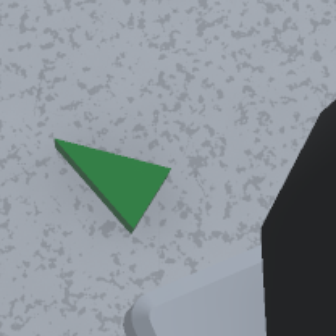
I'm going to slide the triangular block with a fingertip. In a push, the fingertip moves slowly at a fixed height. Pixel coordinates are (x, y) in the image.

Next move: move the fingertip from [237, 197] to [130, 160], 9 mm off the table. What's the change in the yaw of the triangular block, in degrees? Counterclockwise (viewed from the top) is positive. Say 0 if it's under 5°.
57
